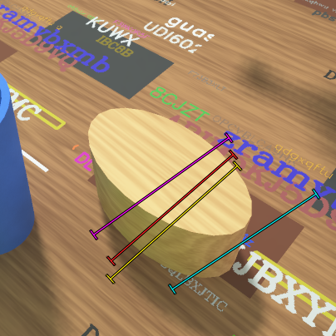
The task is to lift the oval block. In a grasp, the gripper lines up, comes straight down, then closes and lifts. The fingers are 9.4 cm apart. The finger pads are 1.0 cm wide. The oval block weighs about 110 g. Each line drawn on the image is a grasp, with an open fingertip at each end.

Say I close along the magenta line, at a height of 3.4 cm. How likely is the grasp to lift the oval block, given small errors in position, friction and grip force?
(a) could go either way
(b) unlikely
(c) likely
c
